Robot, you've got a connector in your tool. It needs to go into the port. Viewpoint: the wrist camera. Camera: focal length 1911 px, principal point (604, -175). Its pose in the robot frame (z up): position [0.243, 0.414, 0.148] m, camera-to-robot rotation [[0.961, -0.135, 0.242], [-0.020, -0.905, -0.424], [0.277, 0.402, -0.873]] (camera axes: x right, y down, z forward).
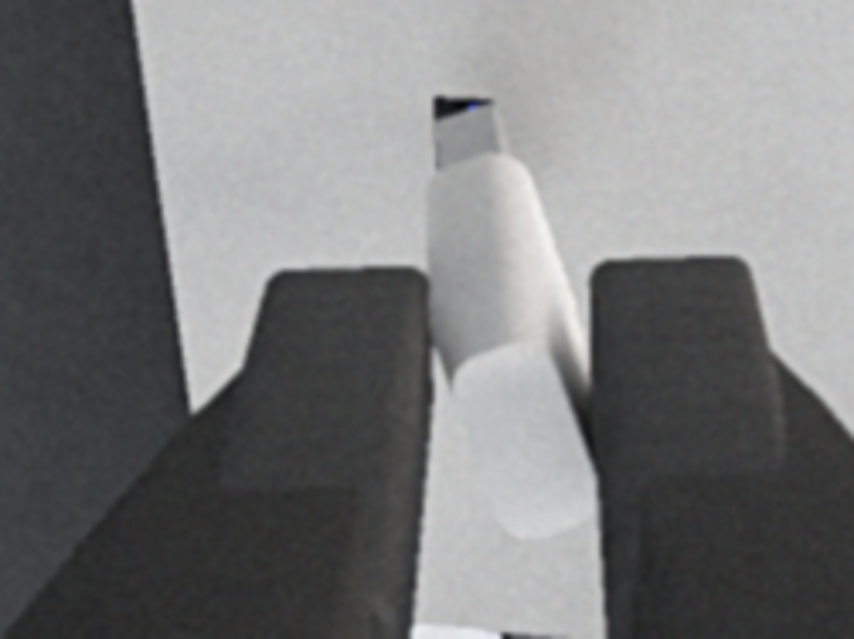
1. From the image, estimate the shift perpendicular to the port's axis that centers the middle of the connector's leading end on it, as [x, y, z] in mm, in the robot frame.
[-2.4, -1.9, -1.0]
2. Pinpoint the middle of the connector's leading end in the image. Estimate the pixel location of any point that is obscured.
(489, 183)
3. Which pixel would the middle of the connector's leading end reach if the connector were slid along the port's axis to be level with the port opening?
(500, 147)
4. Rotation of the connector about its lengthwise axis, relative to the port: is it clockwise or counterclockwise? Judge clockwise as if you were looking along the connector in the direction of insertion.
counterclockwise
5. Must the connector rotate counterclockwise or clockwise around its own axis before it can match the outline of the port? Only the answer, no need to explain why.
clockwise
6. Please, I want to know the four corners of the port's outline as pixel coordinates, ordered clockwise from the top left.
(431, 95), (494, 98), (501, 233), (440, 229)
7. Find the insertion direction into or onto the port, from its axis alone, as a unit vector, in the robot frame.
[0.40, 0.00, -0.92]
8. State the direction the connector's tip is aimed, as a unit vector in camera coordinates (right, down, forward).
[-0.11, -0.22, 0.97]
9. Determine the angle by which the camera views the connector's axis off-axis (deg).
23°
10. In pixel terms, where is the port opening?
(467, 165)
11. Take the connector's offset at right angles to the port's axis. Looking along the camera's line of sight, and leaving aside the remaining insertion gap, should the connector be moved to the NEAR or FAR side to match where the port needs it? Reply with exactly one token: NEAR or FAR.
FAR
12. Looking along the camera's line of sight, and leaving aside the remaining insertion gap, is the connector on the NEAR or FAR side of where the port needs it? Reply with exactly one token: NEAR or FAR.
NEAR
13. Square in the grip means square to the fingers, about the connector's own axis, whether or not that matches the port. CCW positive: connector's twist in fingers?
+17°
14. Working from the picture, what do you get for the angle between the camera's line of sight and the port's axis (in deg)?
37°
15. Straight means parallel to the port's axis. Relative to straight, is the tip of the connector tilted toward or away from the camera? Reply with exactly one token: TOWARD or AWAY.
AWAY
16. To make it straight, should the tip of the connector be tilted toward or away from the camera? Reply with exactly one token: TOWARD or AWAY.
TOWARD
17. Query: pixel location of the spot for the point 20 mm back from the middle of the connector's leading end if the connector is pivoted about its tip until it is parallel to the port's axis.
(432, 369)
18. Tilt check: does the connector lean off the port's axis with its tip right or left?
left
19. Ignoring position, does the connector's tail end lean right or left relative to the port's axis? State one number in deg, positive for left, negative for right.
-10
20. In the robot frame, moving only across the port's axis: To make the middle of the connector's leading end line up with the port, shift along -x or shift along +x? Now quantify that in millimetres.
-x, 2 mm
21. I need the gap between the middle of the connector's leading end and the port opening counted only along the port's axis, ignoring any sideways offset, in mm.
5 mm
